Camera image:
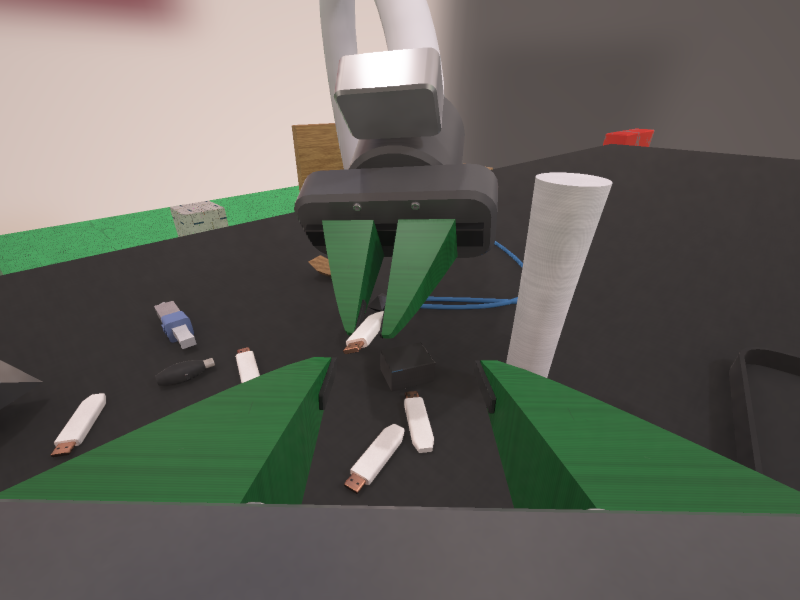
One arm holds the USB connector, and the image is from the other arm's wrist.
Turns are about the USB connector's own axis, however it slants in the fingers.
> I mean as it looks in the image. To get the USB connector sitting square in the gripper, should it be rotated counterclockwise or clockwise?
clockwise

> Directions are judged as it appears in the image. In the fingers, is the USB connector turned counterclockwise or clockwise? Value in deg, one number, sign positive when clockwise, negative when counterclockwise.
-17
